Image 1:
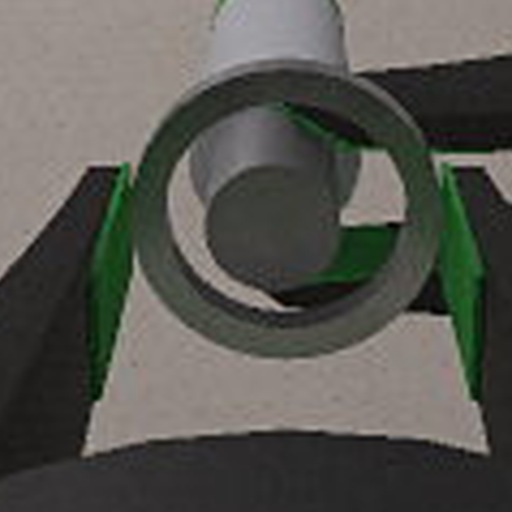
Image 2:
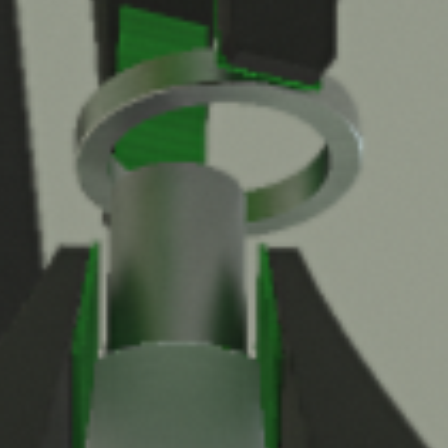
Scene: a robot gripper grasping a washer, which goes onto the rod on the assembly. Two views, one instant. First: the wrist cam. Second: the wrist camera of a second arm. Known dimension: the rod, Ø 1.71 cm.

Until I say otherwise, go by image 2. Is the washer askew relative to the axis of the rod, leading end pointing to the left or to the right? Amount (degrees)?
Right, 1°
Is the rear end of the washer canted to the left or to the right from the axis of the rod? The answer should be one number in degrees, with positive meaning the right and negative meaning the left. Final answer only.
-1
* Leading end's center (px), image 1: (286, 203)
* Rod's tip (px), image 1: (272, 228)
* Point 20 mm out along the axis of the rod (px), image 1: (271, 290)
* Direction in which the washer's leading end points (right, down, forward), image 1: [-0.01, -0.32, 0.95]
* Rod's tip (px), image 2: (177, 198)
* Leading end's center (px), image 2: (218, 168)
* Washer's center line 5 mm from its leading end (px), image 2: (217, 135)
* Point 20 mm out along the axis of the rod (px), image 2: (177, 70)
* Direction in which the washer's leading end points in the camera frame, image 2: [0.02, 0.86, -0.52]
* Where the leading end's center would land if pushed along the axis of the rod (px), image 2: (219, 199)
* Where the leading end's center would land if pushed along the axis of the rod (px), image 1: (286, 190)
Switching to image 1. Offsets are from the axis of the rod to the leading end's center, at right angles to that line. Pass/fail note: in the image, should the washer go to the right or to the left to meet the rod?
To the left
